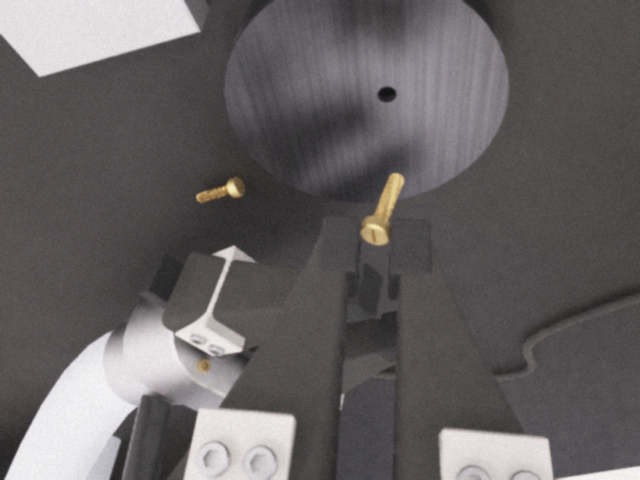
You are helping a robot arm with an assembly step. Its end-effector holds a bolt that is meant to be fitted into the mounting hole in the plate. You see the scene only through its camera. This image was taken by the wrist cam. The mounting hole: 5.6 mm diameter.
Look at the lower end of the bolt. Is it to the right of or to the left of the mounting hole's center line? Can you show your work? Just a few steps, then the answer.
Tip at [396, 178], mounting hole at [387, 94]
Gap along the axis ≈ 28.1 mm
Pushed straight in, it lands at [395, 109]
Its miss has a component of 8.2 px to the right
Scale that way ≈ 3.45 px/mm
Offset = 8.2 / 3.45 = 2.4 mm
Final answer: right

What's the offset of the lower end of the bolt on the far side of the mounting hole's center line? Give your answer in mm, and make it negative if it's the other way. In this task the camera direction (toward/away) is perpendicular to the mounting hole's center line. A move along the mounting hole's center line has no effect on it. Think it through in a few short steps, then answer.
Tip at [396, 178], mounting hole at [387, 94]
Gap along the axis ≈ 28.1 mm
Pushed straight in, it lands at [395, 109]
Its miss has a component of 14.8 px further from the camera
Scale that way ≈ 2.78 px/mm
Offset = 14.8 / 2.78 = 5.3 mm
Final answer: 5.3

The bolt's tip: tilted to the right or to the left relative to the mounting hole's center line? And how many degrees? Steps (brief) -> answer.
Tip at [396, 178]
10 mm back along its center line: [385, 206]
If it were straight, that would be at [397, 207]
The difference has a component of 11.7 px to the left
At about 4.01 px/mm, that's 11.7 / 4.01 = 2.9 mm
Its rear end leans asin(2.9 / 10) = 17° that way, so its tip points to the right
Final answer: right, 17°

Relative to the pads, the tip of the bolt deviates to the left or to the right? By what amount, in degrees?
right, 15°

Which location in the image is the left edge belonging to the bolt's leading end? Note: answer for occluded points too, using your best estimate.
[389, 177]

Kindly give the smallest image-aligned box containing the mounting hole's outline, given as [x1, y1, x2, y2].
[377, 86, 396, 102]

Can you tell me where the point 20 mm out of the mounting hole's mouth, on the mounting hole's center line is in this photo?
[387, 142]

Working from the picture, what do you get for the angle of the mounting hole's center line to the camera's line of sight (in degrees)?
38°

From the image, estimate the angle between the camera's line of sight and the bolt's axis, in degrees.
48°

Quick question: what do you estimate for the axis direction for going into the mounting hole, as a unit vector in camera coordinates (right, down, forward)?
[0.08, -0.81, 0.58]

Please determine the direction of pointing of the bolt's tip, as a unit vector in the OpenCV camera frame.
[0.36, -0.77, 0.52]

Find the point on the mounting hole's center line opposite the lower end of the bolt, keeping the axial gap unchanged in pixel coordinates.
[387, 164]
